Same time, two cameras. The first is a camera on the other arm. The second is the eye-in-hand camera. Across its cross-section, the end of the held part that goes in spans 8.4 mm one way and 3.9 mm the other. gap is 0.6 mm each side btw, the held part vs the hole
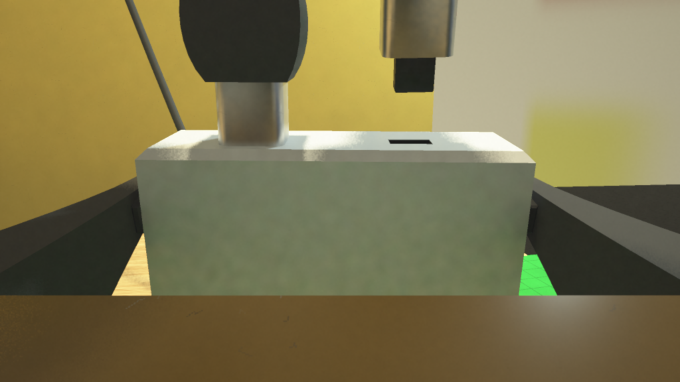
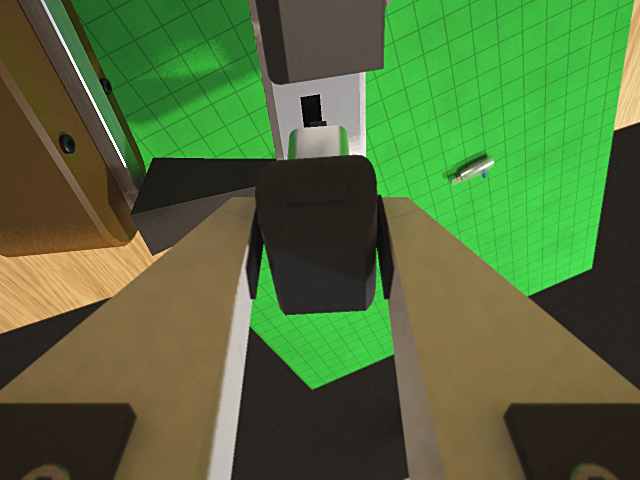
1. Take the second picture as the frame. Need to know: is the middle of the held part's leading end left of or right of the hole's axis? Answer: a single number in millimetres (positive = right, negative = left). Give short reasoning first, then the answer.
Tip at (319,136), hole at (311,112)
Gap along the axis ≈ 11.5 mm
Pushed straight in, it lands at (312,113)
Its miss has a component of 0.1 px right
Scale that way ≈ 3.87 px/mm
Offset = 0.1 / 3.87 = 0.0 mm
Final answer: 0.0

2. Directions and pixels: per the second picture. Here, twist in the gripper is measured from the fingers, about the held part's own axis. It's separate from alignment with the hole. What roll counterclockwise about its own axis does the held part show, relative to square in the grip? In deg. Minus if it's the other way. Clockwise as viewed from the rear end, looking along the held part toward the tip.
5

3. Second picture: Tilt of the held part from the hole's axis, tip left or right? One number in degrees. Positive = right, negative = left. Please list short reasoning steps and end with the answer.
Tip at (319,136)
30 mm back along its center line: (320,218)
If it were straight, that would be at (346,217)
The difference has a component of 24.3 px left
At about 5.2 px/mm, that's 24.3 / 5.2 = 4.7 mm
Its rear end leans asin(4.7 / 30) = 9° that way, so its tip points right
Final answer: 9

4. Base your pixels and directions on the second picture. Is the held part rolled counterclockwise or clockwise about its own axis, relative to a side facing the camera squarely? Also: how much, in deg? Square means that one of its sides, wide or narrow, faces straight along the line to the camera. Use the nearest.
4° counterclockwise

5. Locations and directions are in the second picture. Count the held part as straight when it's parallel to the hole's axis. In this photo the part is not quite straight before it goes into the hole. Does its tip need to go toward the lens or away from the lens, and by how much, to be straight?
Toward the lens, 3°

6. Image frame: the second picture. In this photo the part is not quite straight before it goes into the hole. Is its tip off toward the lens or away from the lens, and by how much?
Away from the lens, 3°

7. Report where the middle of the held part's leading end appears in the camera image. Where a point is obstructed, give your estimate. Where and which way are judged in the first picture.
(412,90)

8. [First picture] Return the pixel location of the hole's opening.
(410,141)

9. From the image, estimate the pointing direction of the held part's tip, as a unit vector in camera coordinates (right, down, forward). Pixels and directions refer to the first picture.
[0.02, 0.89, 0.45]

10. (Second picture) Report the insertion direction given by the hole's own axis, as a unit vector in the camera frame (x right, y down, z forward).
[-0.17, -0.69, 0.70]

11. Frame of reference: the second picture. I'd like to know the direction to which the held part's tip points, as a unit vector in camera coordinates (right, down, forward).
[-0.01, -0.69, 0.72]

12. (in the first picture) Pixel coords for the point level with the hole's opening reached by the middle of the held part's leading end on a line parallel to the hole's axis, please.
(410,141)
